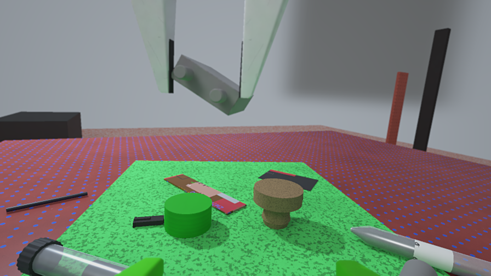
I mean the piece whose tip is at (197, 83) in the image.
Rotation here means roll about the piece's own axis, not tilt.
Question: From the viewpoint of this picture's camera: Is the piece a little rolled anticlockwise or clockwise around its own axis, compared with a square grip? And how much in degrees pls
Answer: 29.2° clockwise
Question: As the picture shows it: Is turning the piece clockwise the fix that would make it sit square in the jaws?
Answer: no
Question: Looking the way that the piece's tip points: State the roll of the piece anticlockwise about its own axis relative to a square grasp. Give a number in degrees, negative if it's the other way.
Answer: 29.2
